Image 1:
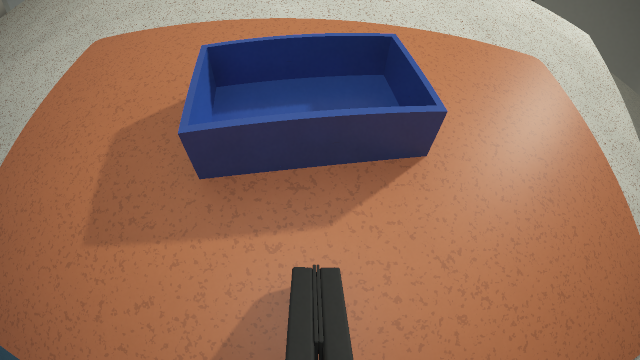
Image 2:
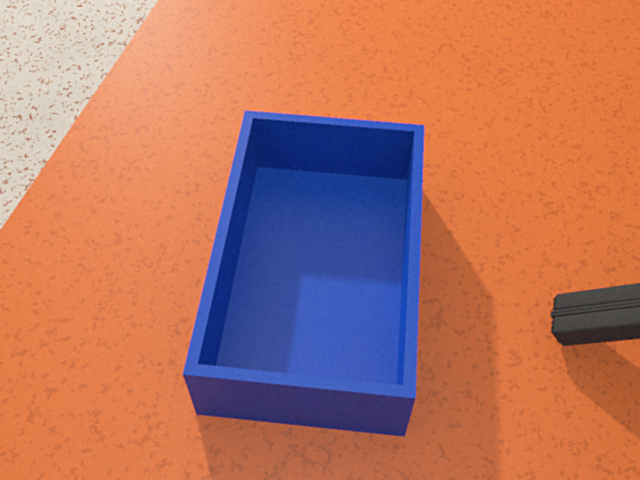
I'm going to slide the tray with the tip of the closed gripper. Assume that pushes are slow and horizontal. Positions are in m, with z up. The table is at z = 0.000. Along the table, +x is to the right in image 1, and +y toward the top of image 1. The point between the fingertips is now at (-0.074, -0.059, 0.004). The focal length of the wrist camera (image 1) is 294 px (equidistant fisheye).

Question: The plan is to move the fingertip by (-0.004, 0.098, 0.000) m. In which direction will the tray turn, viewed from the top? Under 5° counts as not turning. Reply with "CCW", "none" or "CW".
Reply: none
